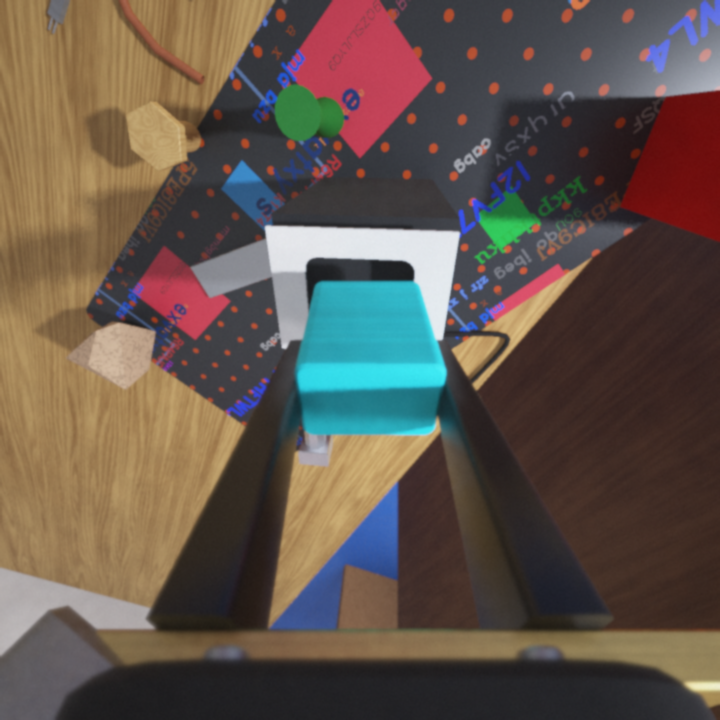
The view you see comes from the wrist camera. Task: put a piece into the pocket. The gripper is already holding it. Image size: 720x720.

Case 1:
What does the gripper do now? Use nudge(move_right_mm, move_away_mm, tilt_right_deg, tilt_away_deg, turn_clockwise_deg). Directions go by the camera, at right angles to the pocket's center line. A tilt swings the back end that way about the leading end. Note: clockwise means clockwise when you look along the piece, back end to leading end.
nudge(-4.3, -1.3, -6, -3, 0)
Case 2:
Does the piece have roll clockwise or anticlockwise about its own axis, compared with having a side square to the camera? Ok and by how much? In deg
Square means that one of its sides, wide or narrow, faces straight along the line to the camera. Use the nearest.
2.0 deg clockwise
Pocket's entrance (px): (359, 297)
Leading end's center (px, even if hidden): (367, 312)
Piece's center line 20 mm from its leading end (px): (367, 343)
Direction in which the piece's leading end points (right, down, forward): [0.00, -0.60, 0.80]
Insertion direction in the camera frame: [0.09, -0.55, 0.83]
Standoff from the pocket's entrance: 10.0 mm
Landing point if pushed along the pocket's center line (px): (368, 302)
